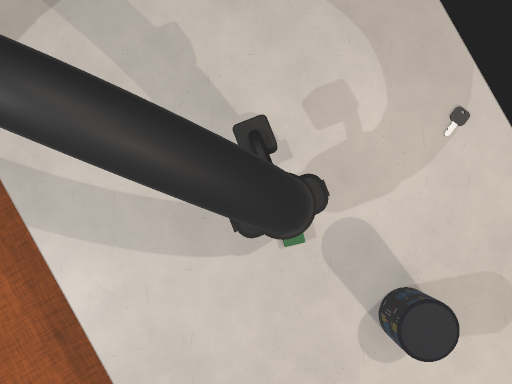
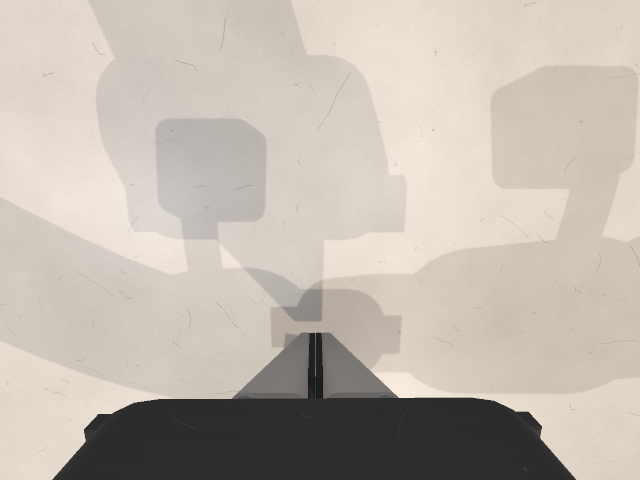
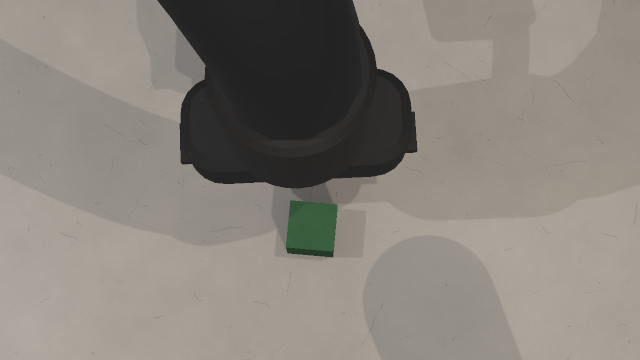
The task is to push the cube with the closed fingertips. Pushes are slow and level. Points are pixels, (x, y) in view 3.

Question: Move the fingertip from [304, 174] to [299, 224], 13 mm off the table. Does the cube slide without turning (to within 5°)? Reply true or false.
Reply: false
